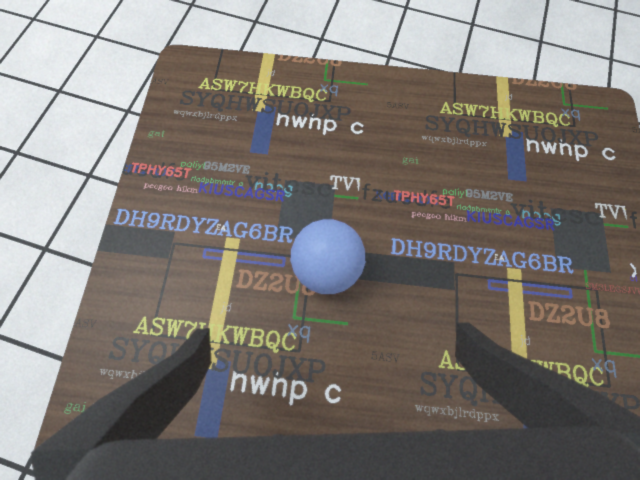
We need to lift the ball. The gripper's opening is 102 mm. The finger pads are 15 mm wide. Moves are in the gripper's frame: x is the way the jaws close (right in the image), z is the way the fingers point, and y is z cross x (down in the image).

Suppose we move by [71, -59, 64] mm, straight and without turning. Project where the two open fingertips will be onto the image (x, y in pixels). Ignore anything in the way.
[362, 191] and [545, 189]

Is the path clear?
No
